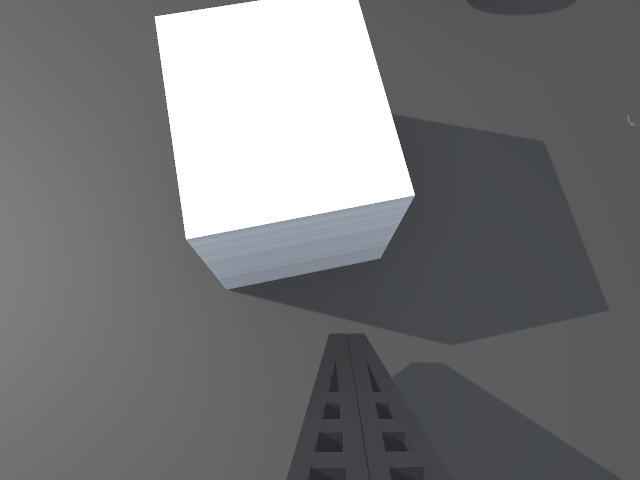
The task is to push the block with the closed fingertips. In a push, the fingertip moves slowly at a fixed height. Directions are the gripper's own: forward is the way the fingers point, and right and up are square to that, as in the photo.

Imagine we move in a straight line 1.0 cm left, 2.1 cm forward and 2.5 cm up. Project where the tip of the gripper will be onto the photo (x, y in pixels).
[307, 234]

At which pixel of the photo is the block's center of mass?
[283, 154]

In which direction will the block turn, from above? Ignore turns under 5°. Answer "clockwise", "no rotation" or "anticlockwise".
no rotation
